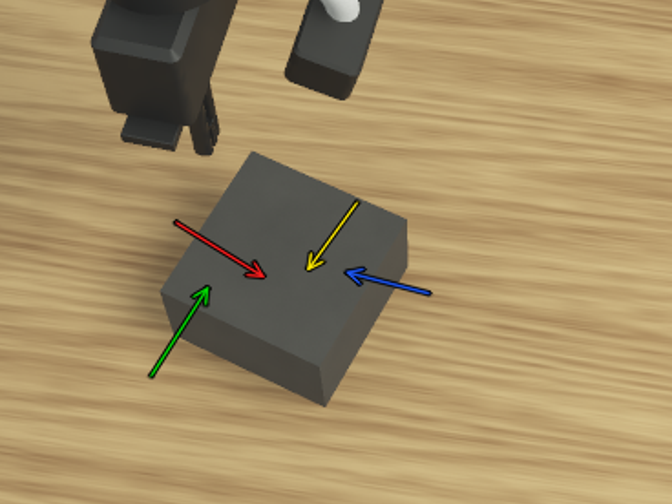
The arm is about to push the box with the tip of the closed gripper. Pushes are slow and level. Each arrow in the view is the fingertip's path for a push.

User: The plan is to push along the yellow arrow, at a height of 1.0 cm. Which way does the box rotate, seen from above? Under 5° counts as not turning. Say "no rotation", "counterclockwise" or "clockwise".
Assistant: no rotation
